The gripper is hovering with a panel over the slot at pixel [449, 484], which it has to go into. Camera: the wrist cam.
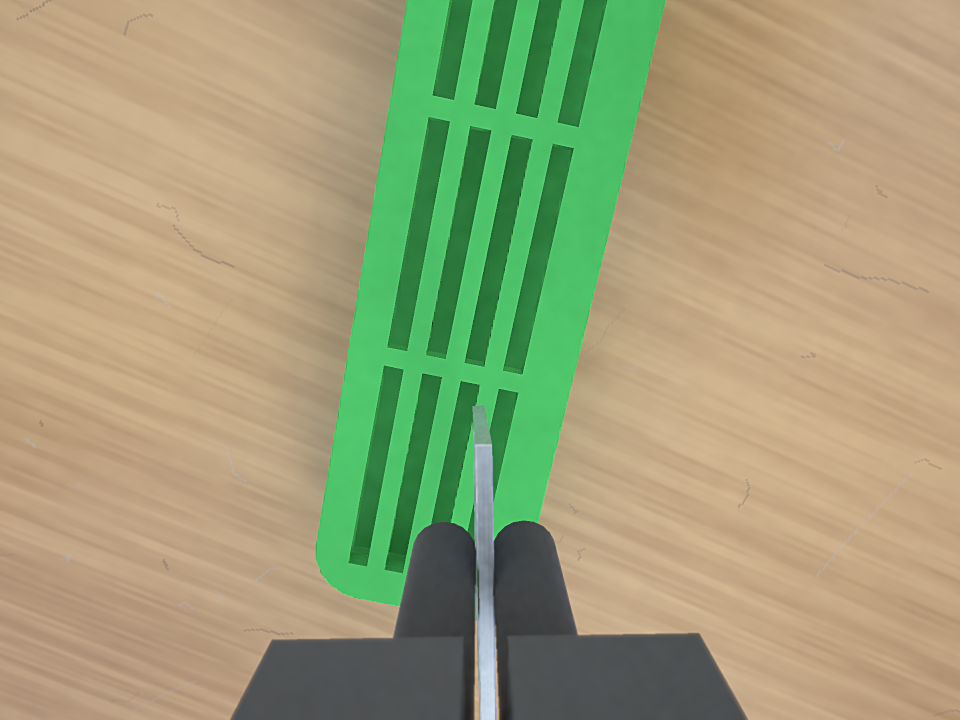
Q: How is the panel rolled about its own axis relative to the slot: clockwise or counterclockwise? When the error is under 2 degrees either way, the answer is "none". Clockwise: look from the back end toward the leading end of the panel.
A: counterclockwise
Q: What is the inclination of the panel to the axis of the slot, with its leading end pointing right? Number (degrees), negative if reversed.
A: -1
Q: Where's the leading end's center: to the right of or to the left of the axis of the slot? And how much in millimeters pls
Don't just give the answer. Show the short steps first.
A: Leading end at [480, 516], slot at [449, 484]
Gap along the axis ≈ 13.7 mm
Pushed straight in, it lands at [480, 490]
Its miss has a component of 31.8 px right
Scale that way ≈ 4.24 px/mm
Offset = 31.8 / 4.24 = 7.5 mm
Answer: right, 7.5 mm
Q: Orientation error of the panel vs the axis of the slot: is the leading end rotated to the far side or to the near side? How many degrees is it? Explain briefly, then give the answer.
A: Leading end at [480, 516]
30 mm back along its center line: [484, 570]
If it were straight, that would be at [478, 593]
The difference has a component of 22.3 px to the near side
At about 5.27 px/mm, that's 22.3 / 5.27 = 4.2 mm
Its back end leans asin(4.2 / 30) = 8° that way, so its leading end points to the far side
Answer: far side, 8 degrees
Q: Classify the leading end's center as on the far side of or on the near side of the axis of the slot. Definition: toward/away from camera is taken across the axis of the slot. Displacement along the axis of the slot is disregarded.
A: far side
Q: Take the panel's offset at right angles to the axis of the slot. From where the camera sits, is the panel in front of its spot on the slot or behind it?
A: behind
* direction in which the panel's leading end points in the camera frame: [-0.02, -0.08, 1.00]
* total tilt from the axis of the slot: 8 degrees
